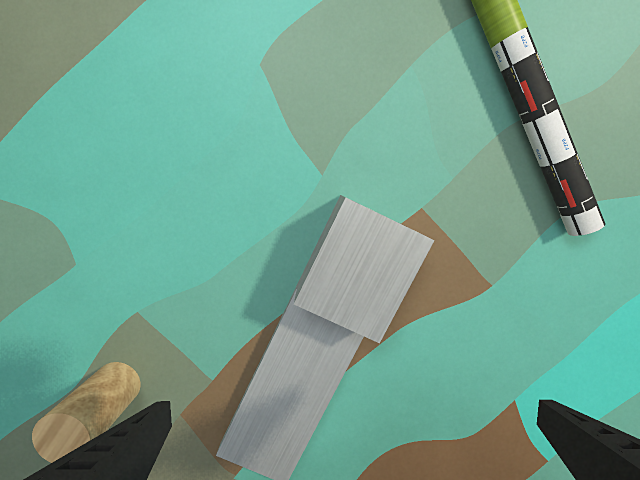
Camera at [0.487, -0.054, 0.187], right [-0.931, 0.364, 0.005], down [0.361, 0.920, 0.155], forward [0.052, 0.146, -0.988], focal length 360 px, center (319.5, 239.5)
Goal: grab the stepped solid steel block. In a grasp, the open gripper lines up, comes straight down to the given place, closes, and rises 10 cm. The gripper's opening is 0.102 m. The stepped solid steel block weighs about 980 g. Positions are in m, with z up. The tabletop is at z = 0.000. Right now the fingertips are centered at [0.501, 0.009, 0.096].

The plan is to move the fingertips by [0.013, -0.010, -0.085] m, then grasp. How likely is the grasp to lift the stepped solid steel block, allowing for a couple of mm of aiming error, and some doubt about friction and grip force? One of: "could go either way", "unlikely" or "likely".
could go either way

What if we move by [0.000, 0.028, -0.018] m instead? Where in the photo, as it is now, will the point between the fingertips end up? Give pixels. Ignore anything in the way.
[378, 448]
